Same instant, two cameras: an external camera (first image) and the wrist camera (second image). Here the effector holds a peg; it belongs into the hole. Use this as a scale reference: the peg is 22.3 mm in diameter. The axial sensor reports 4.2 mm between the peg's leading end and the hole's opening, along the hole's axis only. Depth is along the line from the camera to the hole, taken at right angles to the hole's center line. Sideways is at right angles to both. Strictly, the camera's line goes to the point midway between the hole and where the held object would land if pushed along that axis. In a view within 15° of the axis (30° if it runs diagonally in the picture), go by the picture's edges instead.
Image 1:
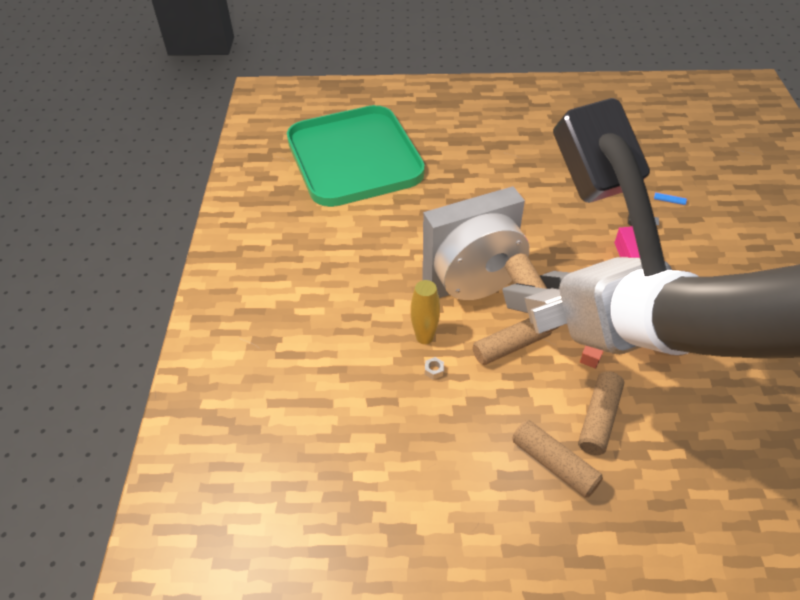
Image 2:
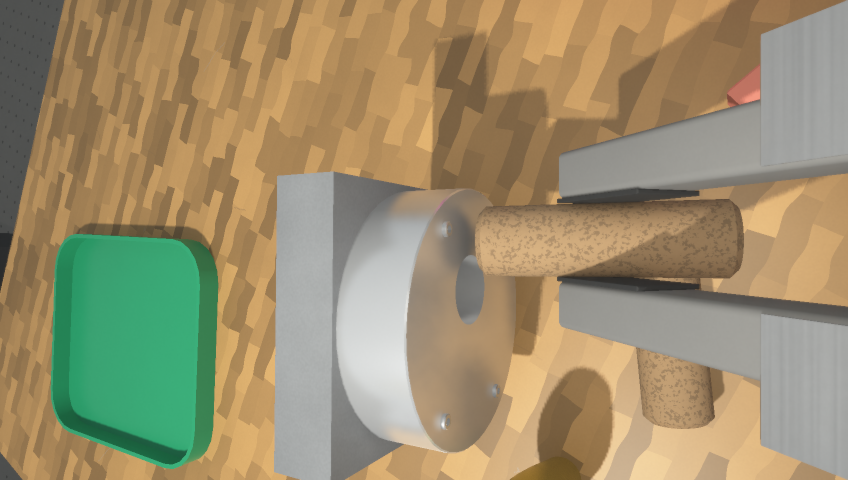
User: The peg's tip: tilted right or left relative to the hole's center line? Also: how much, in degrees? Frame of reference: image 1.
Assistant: right, 4 degrees
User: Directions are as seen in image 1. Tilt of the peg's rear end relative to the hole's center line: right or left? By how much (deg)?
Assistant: left, 4 degrees
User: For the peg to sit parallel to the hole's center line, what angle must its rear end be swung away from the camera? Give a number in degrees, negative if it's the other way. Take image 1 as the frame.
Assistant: -10
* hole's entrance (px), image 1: x=497, y=262
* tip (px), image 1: x=515, y=260
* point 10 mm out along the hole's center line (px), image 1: x=502, y=270
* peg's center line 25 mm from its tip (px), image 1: x=528, y=282
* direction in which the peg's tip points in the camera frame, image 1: [-0.39, -0.81, 0.44]
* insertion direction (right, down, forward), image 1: [-0.38, -0.71, 0.60]
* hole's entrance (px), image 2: x=470, y=289
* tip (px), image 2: x=481, y=241
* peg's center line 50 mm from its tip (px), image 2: x=649, y=239
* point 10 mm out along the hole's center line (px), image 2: x=499, y=291
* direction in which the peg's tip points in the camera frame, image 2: [-0.95, 0.01, 0.32]
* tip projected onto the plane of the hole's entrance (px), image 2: x=469, y=241
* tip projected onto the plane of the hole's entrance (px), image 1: x=512, y=257
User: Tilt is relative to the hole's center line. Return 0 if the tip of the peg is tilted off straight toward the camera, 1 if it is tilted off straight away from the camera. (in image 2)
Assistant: 0
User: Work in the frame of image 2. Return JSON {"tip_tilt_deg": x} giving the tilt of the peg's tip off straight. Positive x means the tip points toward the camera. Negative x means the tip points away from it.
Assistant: {"tip_tilt_deg": 11}
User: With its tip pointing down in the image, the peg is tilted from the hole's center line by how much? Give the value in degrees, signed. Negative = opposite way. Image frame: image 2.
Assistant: 1
